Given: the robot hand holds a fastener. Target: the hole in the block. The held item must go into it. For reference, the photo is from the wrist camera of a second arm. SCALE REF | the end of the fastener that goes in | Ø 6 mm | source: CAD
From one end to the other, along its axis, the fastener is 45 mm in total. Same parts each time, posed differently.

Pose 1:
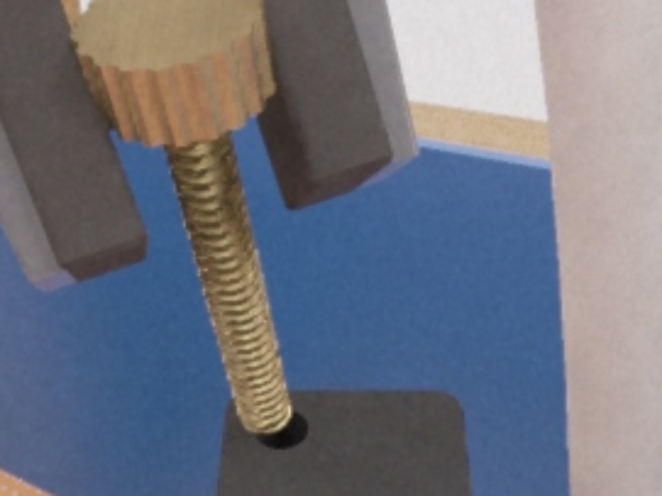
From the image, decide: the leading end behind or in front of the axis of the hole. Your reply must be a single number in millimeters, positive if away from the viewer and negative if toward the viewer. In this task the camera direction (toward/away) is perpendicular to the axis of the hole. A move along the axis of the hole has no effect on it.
-0.6
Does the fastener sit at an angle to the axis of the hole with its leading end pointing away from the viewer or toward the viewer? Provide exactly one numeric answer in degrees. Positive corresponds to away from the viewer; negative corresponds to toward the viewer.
3
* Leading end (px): (265, 415)
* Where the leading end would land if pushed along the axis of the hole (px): (267, 434)

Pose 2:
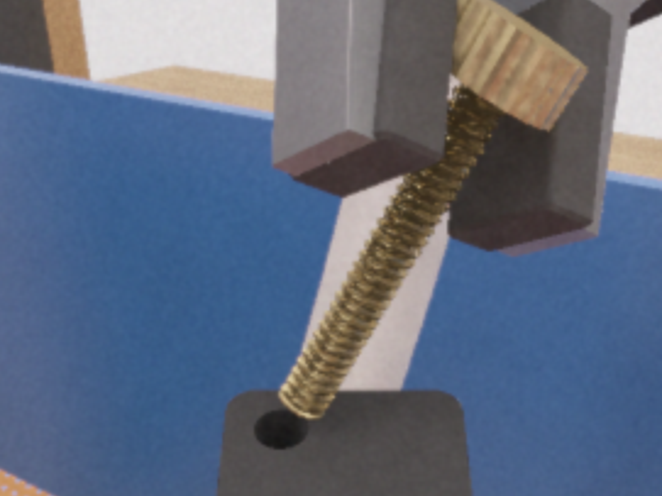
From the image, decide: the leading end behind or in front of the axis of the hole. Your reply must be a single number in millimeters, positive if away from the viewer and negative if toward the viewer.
2.2
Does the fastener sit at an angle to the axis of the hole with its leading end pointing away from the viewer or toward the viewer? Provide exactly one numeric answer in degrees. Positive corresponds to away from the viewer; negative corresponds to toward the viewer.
-12
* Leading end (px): (300, 404)
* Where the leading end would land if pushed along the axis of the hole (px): (301, 414)

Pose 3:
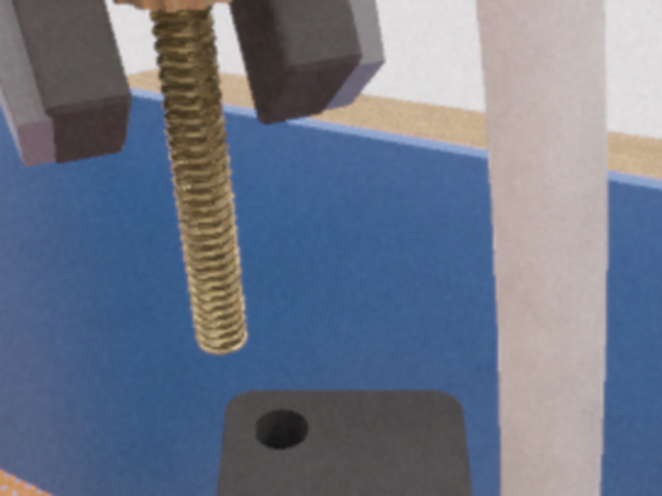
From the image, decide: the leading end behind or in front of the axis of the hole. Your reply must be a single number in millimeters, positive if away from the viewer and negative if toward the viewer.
10.3
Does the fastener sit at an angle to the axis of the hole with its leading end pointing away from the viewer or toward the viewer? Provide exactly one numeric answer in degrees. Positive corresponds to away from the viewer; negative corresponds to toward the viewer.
-2
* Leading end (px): (222, 339)
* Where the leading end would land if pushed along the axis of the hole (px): (226, 373)

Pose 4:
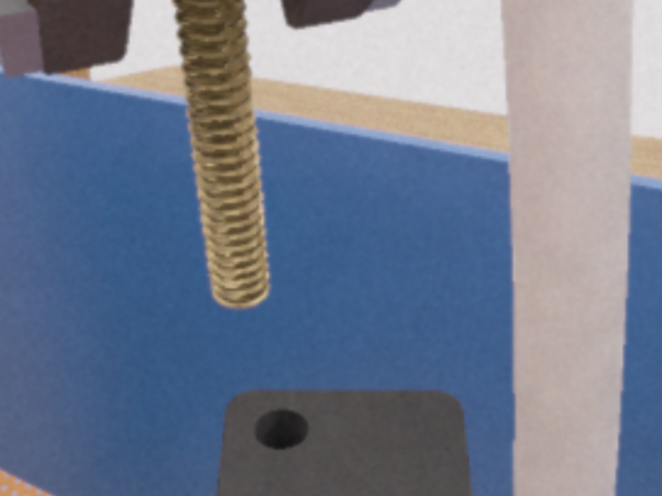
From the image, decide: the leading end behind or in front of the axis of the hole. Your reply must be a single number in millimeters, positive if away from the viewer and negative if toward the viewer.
2.3
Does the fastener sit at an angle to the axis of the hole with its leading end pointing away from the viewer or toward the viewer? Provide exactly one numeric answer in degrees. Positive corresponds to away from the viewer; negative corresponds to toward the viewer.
0
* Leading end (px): (240, 291)
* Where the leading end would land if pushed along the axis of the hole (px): (254, 417)

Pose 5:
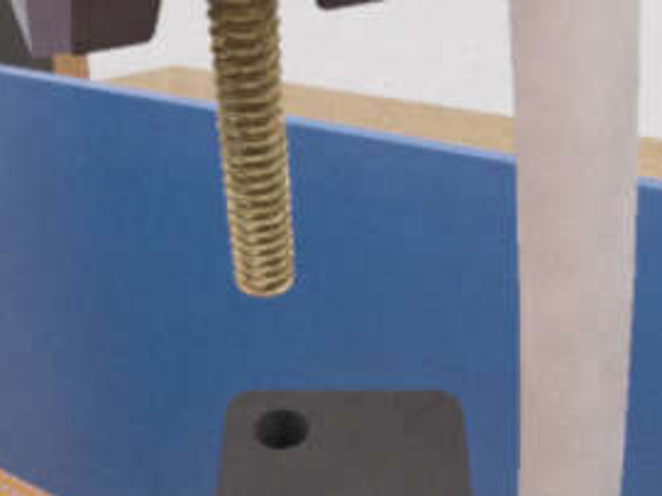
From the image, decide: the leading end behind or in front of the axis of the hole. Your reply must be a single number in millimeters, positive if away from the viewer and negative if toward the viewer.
1.9
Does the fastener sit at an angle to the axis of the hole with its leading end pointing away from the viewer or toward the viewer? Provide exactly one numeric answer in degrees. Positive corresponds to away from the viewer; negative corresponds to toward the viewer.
0
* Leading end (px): (265, 280)
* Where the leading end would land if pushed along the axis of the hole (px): (276, 417)

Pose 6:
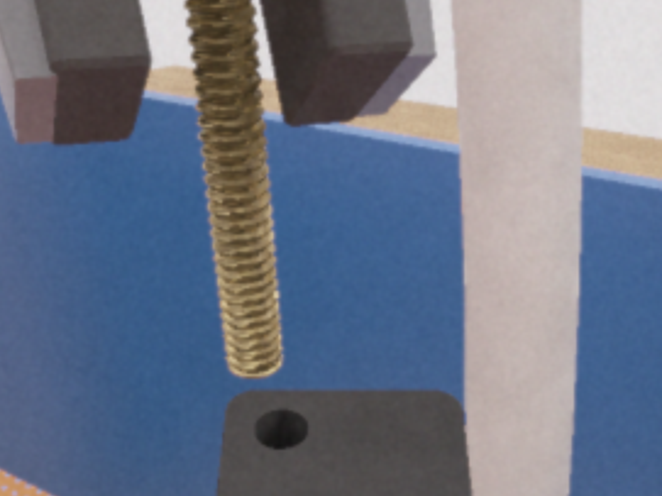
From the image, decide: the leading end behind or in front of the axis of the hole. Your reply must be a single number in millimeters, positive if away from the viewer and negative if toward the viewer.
-0.8
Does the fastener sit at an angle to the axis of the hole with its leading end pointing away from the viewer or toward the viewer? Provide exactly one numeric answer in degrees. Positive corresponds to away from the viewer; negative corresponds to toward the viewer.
-7
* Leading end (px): (255, 363)
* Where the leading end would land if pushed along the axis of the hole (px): (262, 435)

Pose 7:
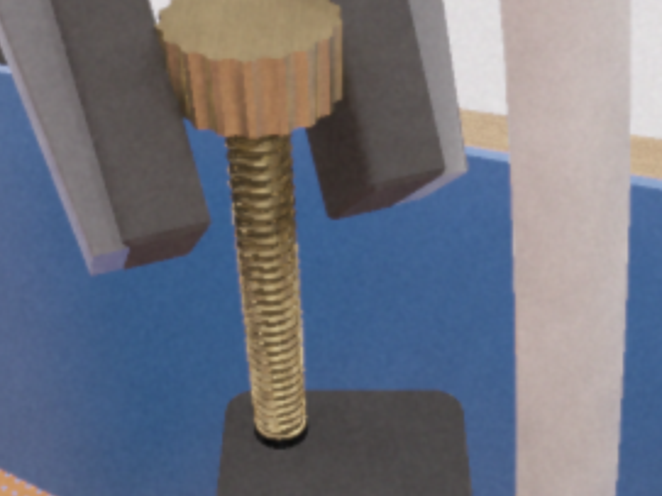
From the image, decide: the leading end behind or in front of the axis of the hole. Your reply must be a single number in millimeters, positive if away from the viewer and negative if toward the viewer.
0.0
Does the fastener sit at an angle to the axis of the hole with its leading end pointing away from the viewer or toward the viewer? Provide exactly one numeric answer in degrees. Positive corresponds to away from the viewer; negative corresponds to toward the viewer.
0
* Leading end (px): (280, 422)
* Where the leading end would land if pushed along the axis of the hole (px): (281, 429)

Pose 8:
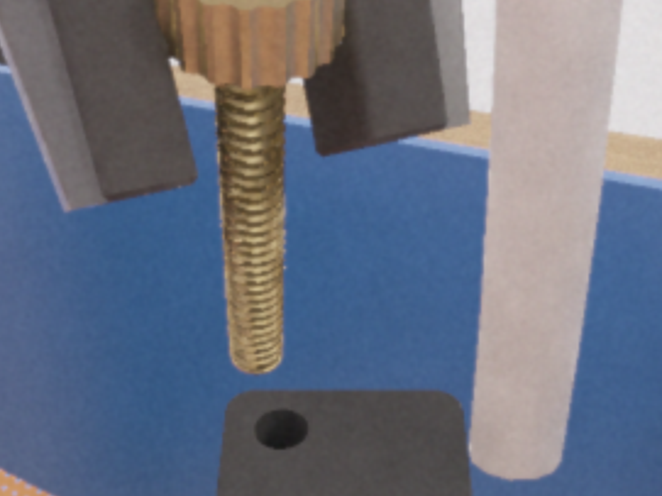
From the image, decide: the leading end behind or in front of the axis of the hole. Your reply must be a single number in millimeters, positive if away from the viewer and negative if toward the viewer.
4.2
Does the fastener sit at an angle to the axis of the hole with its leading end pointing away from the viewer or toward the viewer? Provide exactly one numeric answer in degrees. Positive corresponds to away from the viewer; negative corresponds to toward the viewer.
10
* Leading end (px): (256, 355)
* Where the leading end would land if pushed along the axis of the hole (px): (261, 404)
